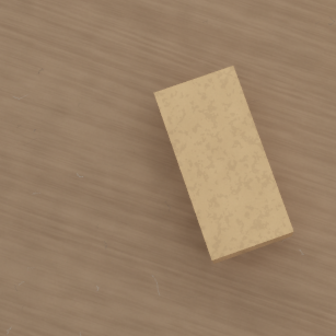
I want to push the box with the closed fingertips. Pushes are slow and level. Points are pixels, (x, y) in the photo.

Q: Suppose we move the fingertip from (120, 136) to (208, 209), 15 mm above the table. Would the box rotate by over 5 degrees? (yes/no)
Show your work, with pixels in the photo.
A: In the photo, it goes mostly right.
The center of mass is at (223, 165).
The push's line passes below the center of mass.
Pushing right, below the center of mass, turns it counterclockwise.
Answer: yes
